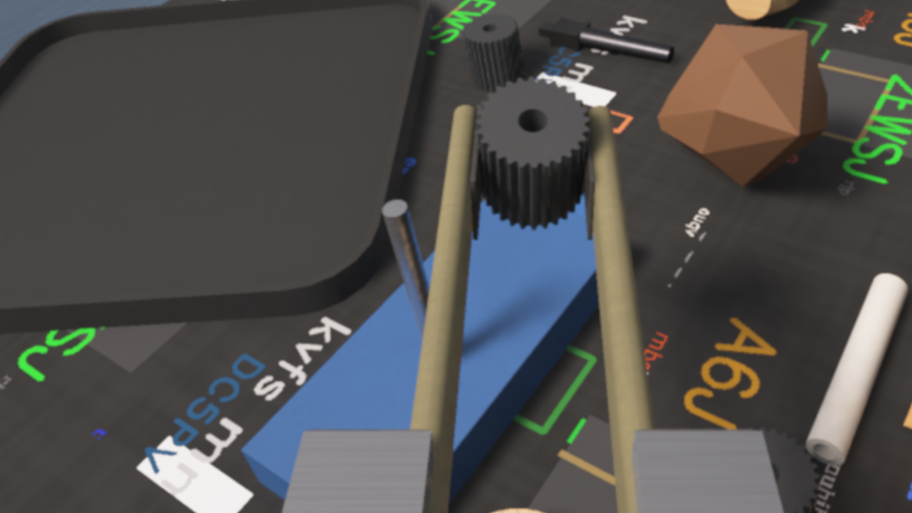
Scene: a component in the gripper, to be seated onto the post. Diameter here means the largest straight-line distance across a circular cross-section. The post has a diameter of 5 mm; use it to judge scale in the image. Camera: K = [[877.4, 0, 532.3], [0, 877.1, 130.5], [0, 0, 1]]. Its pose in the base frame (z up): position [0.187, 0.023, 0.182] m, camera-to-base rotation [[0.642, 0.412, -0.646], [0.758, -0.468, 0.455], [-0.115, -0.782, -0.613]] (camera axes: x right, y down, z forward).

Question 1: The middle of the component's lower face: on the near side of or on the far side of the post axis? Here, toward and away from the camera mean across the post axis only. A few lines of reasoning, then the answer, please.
Leading end at (532, 185), post at (394, 208)
Gap along the axis ≈ 4.2 mm
Pushed straight on, it lands at (535, 201)
Its miss has a component of 24.4 px to the near side
Scale that way ≈ 3.33 px/mm
Offset = 24.4 / 3.33 = 7.3 mm
So: near side

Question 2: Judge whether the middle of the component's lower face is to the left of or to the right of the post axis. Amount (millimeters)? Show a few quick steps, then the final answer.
Leading end at (532, 185), post at (394, 208)
Gap along the axis ≈ 4.2 mm
Pushed straight on, it lands at (535, 201)
Its miss has a component of 138.7 px right
Scale that way ≈ 5.02 px/mm
Offset = 138.7 / 5.02 = 27.6 mm
So: right, 27.6 mm

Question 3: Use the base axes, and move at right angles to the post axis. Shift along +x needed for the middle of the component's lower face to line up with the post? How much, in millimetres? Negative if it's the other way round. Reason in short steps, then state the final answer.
Move right ≈ -27.6 mm, along [0.47, 0.88, 0.00]
Move to the far side ≈ 7.3 mm, along [-0.88, 0.47, 0.00]
x: -27.6 × 0.47 + 7.3 × -0.88 = -19.4 mm
So: -19.4

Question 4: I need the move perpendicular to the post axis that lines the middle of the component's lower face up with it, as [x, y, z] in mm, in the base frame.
[-19.6, -20.9, 0.0]

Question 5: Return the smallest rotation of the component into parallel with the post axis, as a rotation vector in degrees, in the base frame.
[-5, -16, 0]

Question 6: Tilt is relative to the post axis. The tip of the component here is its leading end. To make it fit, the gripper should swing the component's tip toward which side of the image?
Right

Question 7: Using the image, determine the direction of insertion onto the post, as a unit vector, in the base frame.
[0.00, 0.00, -1.00]

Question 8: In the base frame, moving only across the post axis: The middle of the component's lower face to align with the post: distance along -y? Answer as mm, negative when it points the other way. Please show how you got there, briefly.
Move right ≈ -27.6 mm, along [0.47, 0.88, 0.00]
Move to the far side ≈ 7.3 mm, along [-0.88, 0.47, 0.00]
y: -27.6 × 0.88 + 7.3 × 0.47 = -20.9 mm
So: 20.9

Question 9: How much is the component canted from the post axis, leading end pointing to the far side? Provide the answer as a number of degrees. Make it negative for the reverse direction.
17

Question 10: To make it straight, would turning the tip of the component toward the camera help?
Yes
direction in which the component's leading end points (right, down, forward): [0.00, 0.59, 0.81]
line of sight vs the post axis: 49°
